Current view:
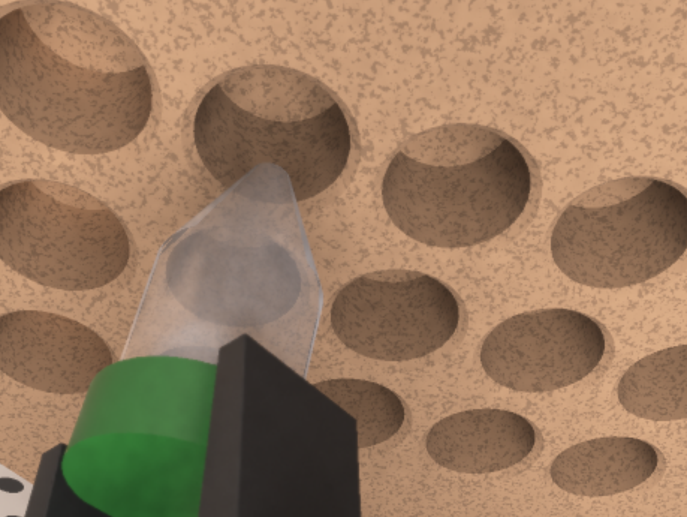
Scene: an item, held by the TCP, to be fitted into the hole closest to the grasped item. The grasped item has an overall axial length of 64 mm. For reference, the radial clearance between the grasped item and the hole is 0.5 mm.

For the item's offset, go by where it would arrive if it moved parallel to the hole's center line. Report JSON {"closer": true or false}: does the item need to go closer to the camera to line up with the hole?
{"closer": false}

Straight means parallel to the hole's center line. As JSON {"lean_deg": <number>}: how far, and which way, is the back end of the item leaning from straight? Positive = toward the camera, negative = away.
{"lean_deg": -6.8}

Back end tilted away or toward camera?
away

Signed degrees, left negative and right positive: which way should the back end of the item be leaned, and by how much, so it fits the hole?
+7.6°
